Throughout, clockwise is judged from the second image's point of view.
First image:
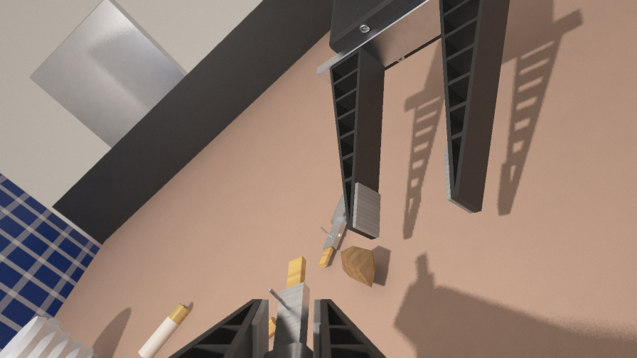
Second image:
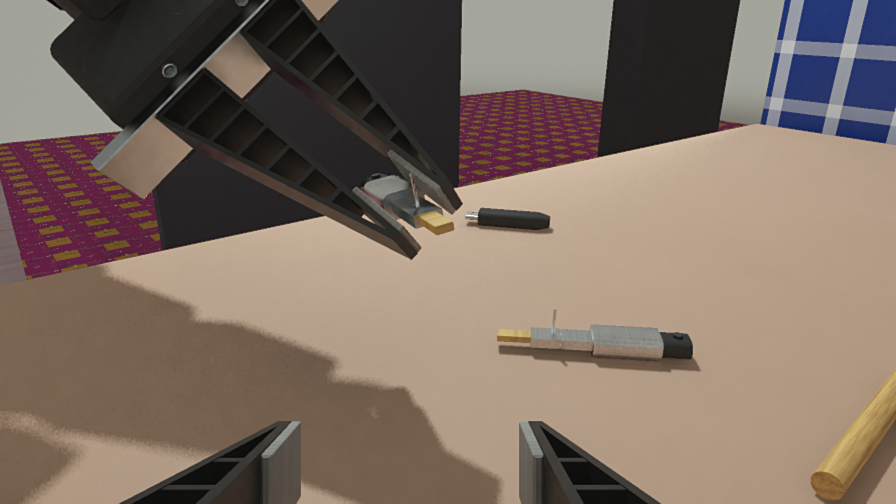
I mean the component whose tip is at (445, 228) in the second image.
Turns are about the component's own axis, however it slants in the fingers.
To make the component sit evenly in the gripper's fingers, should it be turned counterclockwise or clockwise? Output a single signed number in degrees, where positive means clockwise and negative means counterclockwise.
-32

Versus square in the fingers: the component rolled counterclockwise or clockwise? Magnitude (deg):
clockwise, 32 degrees
